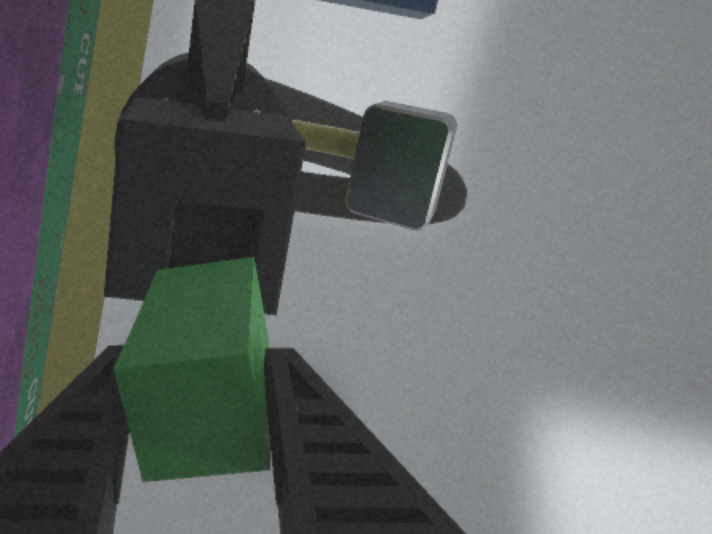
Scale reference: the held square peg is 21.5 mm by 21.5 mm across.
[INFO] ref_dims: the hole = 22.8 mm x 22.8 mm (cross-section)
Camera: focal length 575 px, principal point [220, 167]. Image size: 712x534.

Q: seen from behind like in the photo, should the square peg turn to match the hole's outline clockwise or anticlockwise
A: clockwise
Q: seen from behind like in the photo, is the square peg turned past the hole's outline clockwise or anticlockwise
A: anticlockwise
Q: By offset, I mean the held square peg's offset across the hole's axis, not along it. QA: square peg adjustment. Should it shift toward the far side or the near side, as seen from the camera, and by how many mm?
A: Near side, 2.5 mm
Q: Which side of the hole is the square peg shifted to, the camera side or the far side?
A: The far side, 2.5 mm.
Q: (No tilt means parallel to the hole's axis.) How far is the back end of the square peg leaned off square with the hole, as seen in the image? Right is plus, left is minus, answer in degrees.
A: -5.7°
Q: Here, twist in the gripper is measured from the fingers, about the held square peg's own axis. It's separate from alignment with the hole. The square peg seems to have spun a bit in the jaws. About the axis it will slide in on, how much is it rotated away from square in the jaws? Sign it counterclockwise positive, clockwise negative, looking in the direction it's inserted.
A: 12.2°
